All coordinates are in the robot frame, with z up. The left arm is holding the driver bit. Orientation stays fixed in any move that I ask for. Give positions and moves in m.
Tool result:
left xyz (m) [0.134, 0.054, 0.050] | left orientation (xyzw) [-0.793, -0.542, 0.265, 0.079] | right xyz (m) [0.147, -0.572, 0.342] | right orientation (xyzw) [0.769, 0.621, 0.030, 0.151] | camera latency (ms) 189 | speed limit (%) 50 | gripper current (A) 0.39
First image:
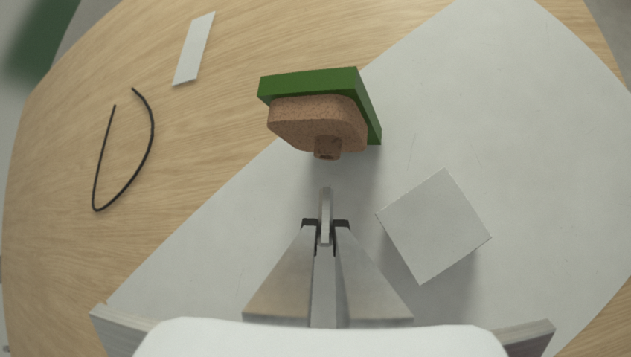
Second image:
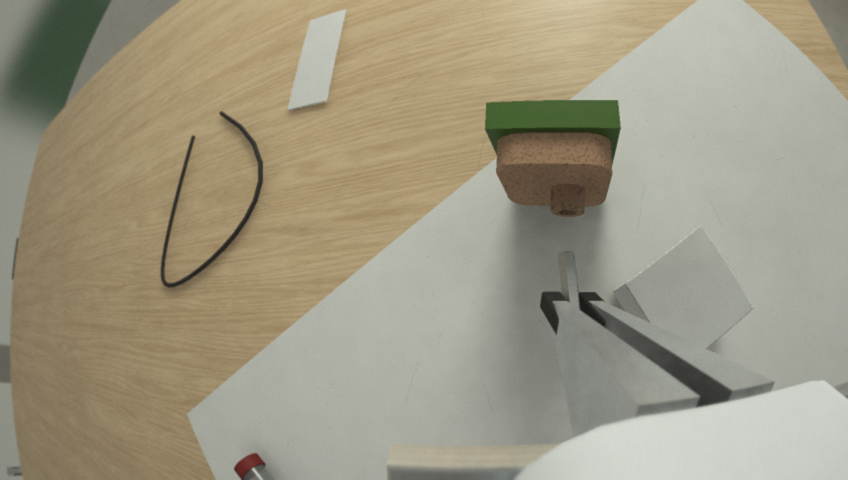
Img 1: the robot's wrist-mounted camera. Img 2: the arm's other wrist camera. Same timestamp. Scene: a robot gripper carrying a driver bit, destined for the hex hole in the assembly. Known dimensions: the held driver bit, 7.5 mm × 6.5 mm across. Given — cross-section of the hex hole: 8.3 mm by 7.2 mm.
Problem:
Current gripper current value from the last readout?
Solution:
0.39 A
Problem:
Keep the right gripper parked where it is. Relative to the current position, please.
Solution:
[0.000, 0.000, 0.000]
